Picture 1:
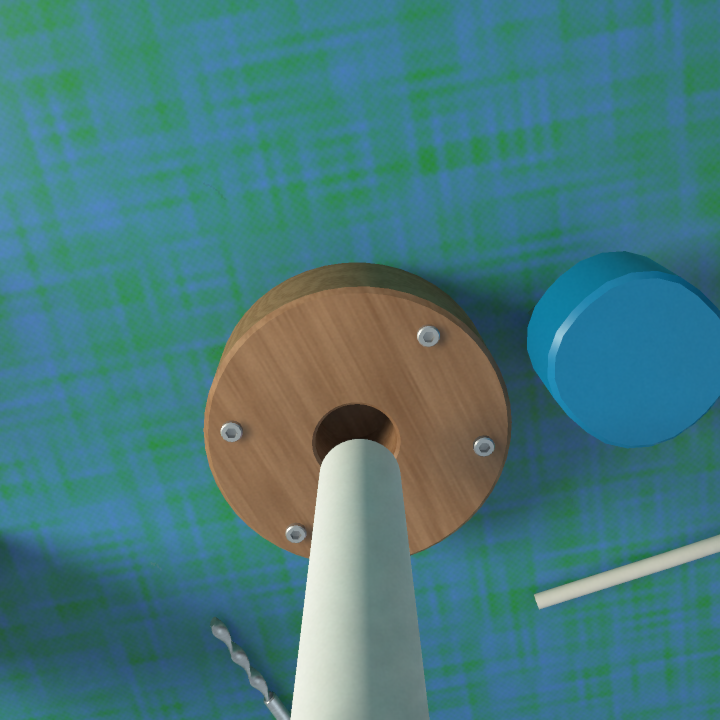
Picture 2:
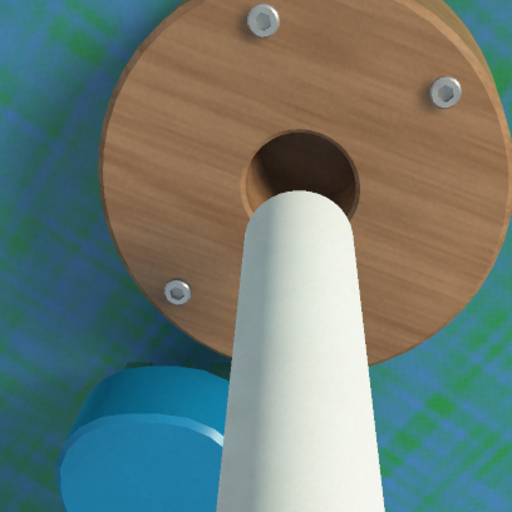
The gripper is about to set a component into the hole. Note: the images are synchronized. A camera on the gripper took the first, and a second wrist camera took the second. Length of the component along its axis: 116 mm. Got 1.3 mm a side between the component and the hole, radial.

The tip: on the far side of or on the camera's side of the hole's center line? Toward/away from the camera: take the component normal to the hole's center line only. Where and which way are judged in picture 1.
camera's side
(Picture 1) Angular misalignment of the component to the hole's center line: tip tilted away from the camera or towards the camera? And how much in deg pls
away, 5 degrees
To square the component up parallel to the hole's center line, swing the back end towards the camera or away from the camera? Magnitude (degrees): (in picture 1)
away, 5 degrees
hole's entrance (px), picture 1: (356, 442)
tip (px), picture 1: (359, 476)
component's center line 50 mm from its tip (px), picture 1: (359, 595)
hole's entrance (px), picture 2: (299, 189)
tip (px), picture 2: (298, 242)
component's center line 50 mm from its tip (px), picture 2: (299, 394)
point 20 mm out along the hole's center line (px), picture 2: (290, 227)
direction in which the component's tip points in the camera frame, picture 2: [0.00, -0.58, 0.82]
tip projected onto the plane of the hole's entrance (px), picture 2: (308, 198)
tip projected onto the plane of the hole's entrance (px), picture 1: (356, 434)
